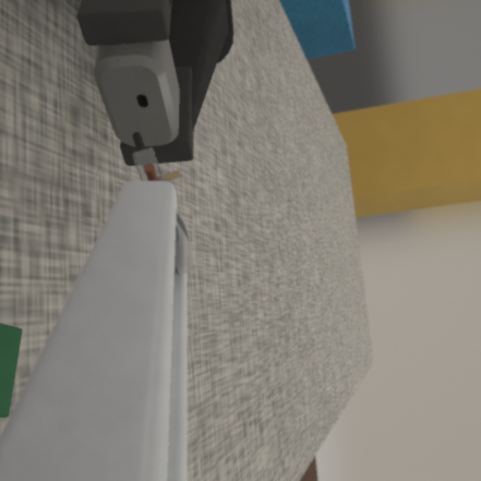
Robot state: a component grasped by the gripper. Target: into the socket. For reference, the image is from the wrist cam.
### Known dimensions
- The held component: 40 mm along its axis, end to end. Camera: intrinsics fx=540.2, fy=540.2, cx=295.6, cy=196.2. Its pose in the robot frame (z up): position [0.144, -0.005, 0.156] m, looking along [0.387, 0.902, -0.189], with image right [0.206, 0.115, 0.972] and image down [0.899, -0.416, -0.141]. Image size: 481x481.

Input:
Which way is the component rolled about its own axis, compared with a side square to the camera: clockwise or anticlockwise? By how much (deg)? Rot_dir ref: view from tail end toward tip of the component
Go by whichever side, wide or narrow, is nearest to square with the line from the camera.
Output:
Clockwise, 2°

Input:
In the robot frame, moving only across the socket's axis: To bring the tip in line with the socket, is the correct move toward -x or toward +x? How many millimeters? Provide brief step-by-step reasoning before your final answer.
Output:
Move to the right ≈ 0.6 mm, along [0.38, 0.33, 0.86]
Move further from the camera ≈ -0.2 mm, along [0.79, 0.37, -0.49]
x: 0.6 × 0.38 + -0.2 × 0.79 = 0.1 mm
Answer: +x, 0.1 mm

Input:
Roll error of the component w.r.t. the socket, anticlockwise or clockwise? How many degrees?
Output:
Clockwise, 2°

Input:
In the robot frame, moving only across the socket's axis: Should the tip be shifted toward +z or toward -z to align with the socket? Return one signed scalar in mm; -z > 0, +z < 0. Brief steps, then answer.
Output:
Move to the right ≈ 0.6 mm, along [0.38, 0.33, 0.86]
Move further from the camera ≈ -0.2 mm, along [0.79, 0.37, -0.49]
z: 0.6 × 0.86 + -0.2 × -0.49 = 0.6 mm
Answer: -0.6

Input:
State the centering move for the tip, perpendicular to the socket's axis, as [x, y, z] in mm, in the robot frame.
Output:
[0.1, 0.1, 0.6]

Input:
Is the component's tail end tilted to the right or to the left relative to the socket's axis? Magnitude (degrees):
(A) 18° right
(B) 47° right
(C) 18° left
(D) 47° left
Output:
A

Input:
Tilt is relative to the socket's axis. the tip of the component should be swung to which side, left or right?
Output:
right

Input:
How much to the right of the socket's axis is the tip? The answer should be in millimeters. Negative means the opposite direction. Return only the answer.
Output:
-0.6

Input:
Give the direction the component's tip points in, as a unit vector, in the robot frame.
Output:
[-0.58, 0.72, -0.38]
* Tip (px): (137, 137)
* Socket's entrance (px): (142, 101)
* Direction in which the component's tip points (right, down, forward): [-0.40, -0.77, 0.50]
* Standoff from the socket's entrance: 13.4 mm
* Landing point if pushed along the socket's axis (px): (140, 101)
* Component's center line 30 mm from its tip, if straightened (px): (128, 236)
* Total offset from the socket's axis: 0.6 mm
